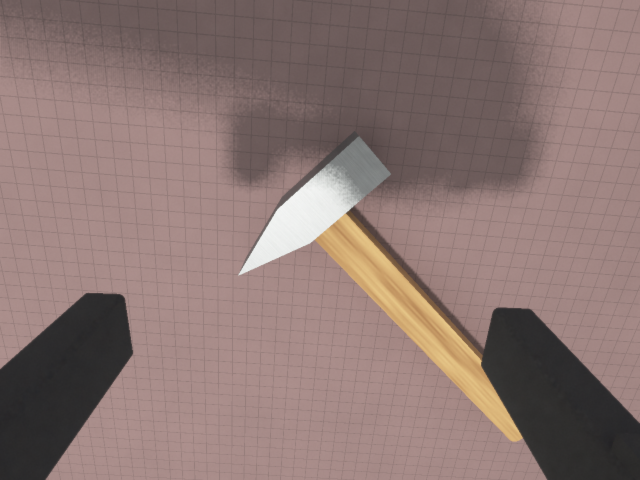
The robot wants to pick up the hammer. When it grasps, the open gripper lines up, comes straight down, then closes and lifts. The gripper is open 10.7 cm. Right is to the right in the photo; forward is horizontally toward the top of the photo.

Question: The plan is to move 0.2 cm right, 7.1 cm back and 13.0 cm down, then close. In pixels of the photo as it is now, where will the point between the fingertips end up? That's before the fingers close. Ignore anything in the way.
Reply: (317, 311)

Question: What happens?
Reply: A finger hits the hammer on the way in.
